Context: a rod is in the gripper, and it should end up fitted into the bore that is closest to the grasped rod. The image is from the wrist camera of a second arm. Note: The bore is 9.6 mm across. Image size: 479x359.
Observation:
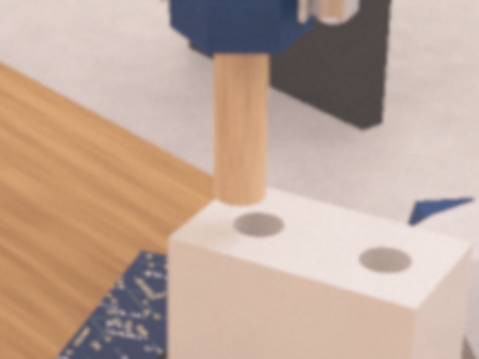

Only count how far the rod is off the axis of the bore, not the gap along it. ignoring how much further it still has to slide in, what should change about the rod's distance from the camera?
make it farther

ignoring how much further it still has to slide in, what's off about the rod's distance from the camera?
it's too close

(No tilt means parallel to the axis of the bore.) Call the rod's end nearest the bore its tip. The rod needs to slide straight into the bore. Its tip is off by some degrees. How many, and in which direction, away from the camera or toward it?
2 degrees, away from the camera.

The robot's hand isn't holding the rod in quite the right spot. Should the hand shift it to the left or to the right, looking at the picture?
It should shift it to the right.

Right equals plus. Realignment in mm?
3.5 mm
